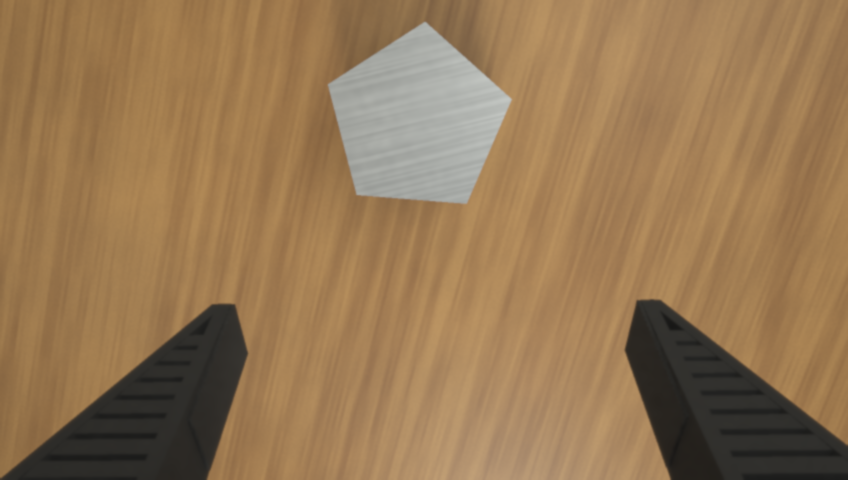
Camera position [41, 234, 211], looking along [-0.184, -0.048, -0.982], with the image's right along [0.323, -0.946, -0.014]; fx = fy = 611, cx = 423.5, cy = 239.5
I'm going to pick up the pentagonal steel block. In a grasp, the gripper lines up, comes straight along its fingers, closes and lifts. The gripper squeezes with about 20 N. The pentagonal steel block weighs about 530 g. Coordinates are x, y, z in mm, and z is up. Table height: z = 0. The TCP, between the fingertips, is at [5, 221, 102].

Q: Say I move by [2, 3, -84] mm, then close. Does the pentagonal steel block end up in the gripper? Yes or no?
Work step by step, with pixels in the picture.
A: Open fingertips: [315, 233] and [542, 230]
Their height above the table: 18 mm
Way in: clear.
Between the pads: nothing. They close 7 mm to the side of it.
Answer: No

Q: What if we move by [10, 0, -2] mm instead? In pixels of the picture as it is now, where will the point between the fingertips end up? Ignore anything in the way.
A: [452, 276]

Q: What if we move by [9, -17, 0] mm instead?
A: [537, 311]

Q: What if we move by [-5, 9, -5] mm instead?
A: [382, 326]

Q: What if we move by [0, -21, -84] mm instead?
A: [494, 261]

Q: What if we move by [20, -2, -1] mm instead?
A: [482, 231]

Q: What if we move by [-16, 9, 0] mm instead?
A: [366, 386]
